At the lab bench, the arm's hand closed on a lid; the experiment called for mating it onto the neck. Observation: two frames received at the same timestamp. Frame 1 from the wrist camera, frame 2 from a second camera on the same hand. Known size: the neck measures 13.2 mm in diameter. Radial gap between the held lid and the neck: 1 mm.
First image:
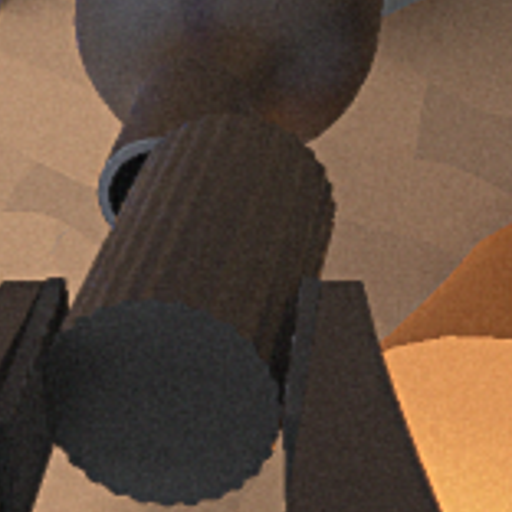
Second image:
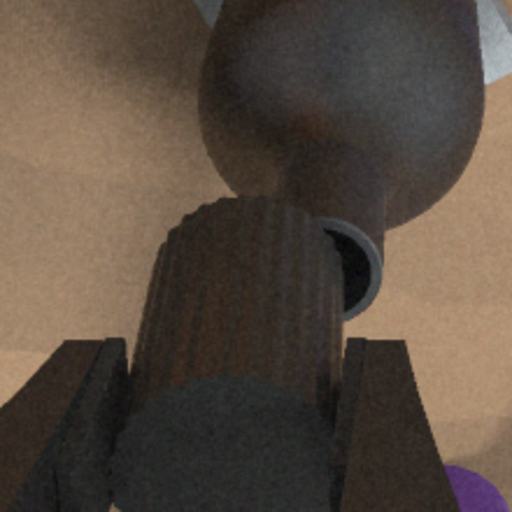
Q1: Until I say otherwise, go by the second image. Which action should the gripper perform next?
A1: Swing the lid's back end 3° to the left, pivoting on its leading end. Shift the lid 7.5 mm to the right and 1.4 mm nearer to the camera. Then guide it straight on.
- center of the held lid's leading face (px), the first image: (236, 202)
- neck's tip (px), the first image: (162, 198)
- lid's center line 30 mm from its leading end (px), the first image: (161, 400)
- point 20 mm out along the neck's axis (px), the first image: (117, 319)
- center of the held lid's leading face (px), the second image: (248, 278)
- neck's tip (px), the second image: (320, 273)
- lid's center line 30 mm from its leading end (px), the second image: (227, 470)
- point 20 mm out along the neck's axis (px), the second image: (306, 390)
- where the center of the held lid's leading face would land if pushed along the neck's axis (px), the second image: (249, 275)
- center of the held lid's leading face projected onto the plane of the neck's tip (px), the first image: (237, 198)
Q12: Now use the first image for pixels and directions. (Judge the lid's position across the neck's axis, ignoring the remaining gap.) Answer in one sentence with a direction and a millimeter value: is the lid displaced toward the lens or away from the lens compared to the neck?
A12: It is displaced 2.4 mm toward the lens.
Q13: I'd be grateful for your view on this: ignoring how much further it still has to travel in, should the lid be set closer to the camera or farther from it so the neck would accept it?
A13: farther
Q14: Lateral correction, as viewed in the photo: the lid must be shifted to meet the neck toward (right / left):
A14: Left
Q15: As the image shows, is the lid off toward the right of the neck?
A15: Yes
